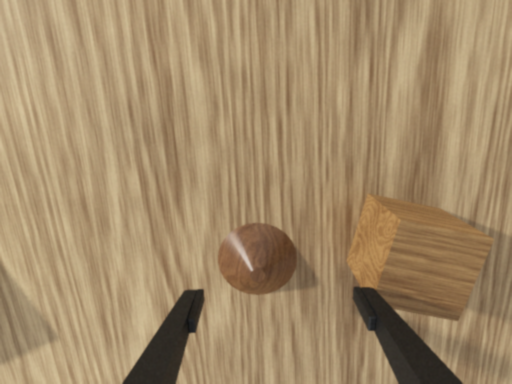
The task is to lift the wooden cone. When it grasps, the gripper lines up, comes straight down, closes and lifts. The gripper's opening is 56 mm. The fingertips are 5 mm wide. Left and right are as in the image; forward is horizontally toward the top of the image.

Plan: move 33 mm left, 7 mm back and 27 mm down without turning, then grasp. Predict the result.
A finger hits the wooden cone on the way in.

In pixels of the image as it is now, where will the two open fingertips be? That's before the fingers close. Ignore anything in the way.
(142, 273) and (263, 272)
